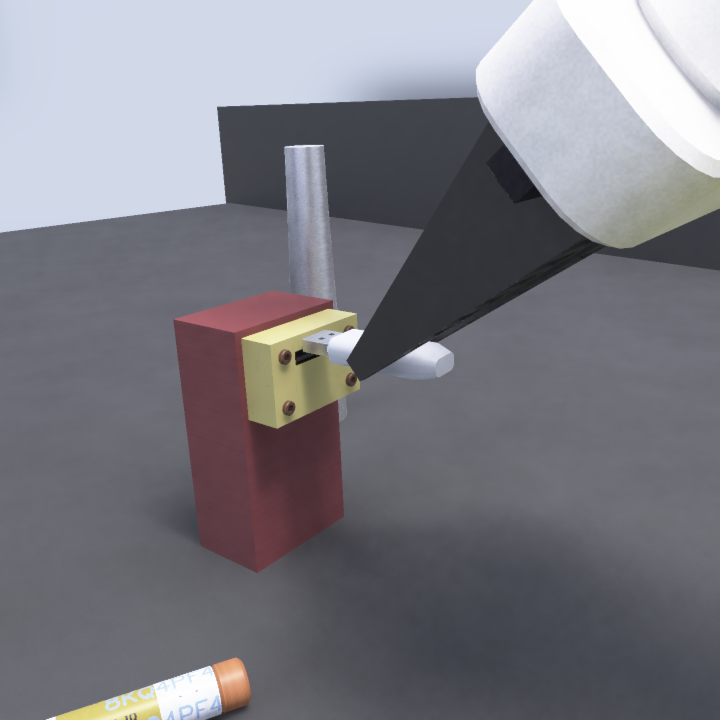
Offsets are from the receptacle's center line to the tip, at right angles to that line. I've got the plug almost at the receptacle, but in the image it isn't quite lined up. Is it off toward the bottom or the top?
top

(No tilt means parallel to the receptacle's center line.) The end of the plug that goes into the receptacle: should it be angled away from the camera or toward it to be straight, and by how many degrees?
Away from the camera, 2°

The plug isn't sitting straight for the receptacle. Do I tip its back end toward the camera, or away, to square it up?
Toward

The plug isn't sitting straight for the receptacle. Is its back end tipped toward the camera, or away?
Away
